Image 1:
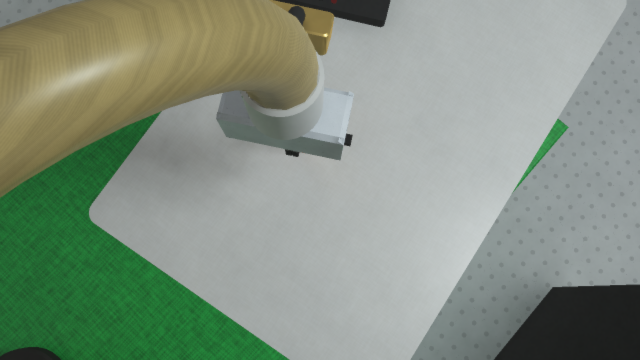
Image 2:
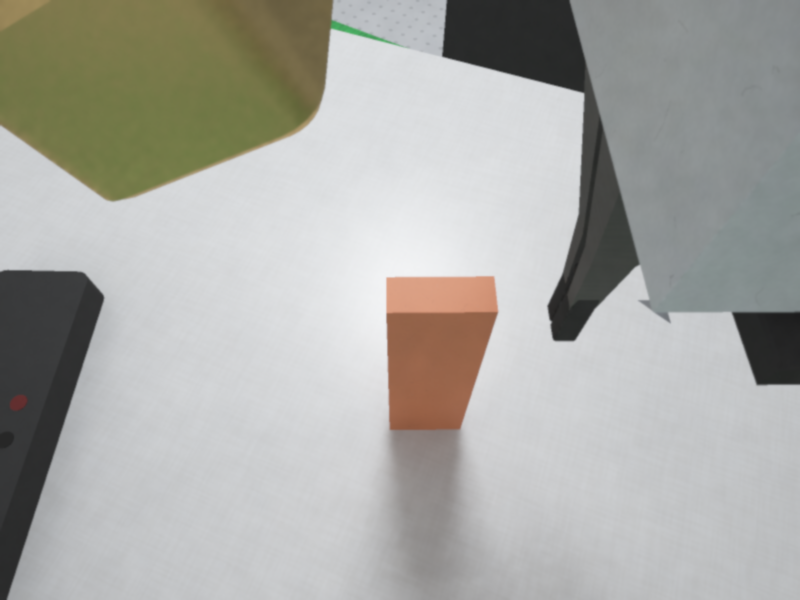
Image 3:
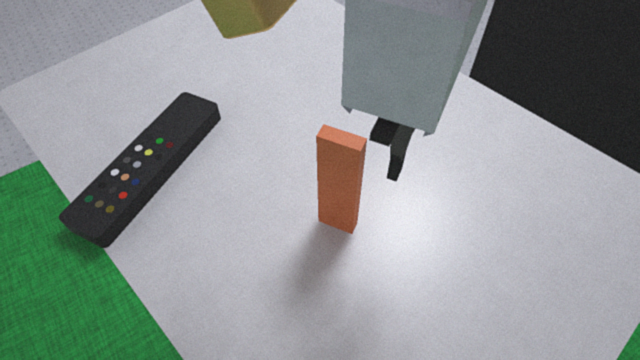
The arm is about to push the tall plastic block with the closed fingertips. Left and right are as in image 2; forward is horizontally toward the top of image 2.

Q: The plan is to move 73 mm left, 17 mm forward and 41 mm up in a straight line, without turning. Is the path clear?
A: No
